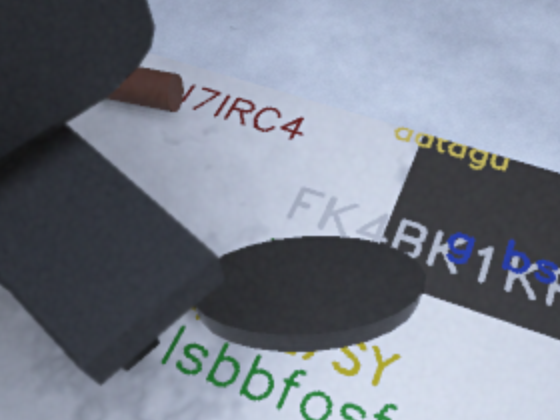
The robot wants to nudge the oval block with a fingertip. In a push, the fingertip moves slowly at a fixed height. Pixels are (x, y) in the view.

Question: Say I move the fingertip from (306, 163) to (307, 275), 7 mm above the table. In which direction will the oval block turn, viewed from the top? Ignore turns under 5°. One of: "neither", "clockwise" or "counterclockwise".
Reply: neither
